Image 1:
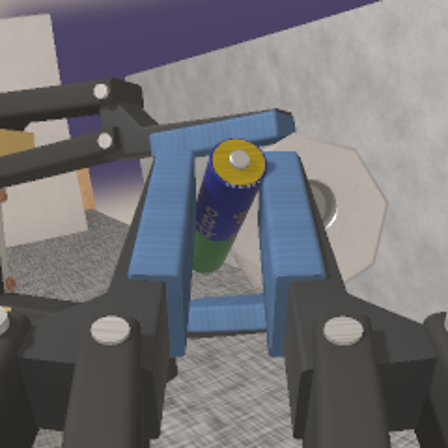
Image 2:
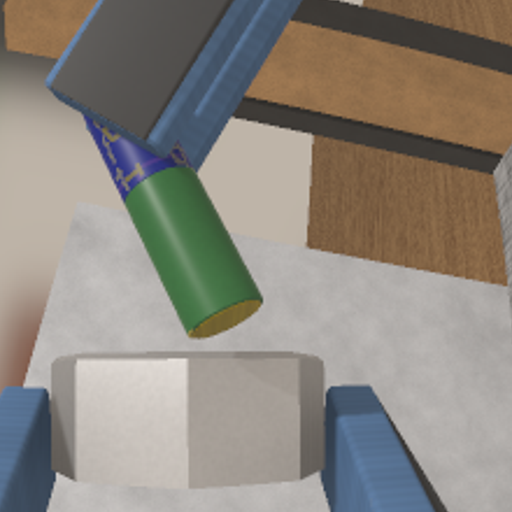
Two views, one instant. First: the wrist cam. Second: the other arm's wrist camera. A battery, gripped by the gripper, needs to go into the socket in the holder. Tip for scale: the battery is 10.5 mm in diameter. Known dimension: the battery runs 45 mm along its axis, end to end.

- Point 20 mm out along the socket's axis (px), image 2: [171, 236]
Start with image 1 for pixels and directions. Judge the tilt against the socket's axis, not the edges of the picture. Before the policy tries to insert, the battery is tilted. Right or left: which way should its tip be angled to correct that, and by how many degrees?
Right, 6.6 degrees
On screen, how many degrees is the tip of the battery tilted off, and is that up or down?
26.0°, down
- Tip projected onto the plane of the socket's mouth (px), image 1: [203, 252]
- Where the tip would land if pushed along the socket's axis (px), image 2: [227, 348]
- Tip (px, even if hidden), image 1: [203, 253]
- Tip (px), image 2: [227, 320]
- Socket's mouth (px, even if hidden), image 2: [171, 358]
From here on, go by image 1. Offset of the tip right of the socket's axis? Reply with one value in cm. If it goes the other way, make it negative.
-2.66
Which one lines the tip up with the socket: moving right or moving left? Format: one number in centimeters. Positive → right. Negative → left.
2.66
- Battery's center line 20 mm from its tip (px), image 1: [217, 218]
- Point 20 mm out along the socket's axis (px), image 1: [330, 205]
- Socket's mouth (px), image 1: [311, 206]
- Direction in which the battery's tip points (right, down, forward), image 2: [0.42, 0.81, -0.41]
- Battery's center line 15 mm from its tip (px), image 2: [176, 220]
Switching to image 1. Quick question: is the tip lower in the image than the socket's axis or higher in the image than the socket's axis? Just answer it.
Lower
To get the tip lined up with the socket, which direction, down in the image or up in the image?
Up
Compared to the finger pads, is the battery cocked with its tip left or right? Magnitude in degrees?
9.9 degrees left
